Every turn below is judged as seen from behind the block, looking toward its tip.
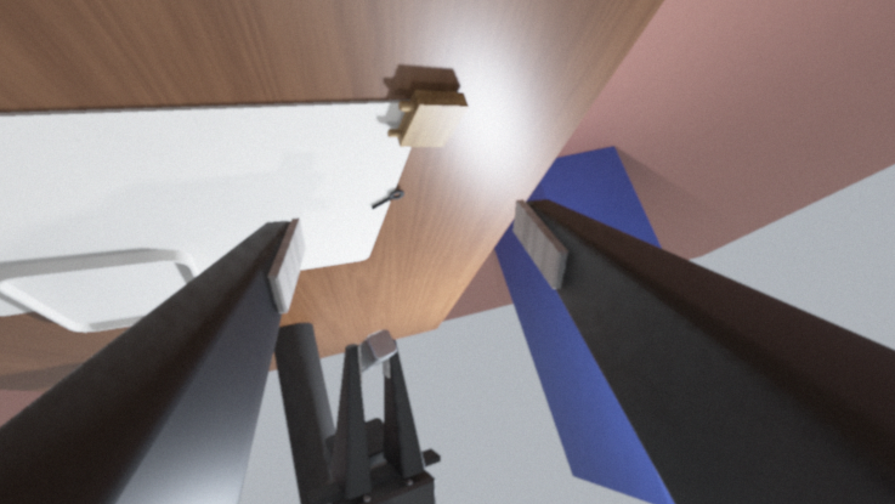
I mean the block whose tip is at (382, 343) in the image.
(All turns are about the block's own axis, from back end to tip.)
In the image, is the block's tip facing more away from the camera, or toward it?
toward

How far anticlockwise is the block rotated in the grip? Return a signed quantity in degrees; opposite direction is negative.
-12
